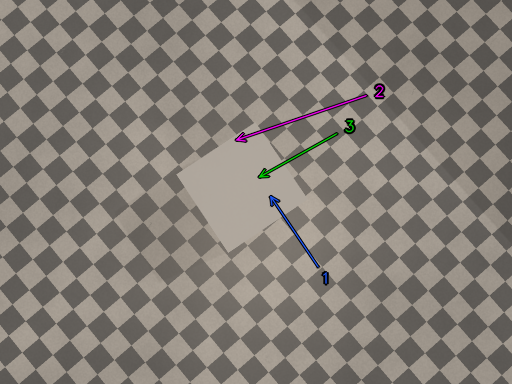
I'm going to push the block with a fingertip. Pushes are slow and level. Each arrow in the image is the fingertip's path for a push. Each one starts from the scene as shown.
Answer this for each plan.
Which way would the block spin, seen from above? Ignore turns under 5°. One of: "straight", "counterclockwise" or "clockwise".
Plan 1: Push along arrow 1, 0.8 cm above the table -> counterclockwise
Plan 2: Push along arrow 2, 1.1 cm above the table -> counterclockwise
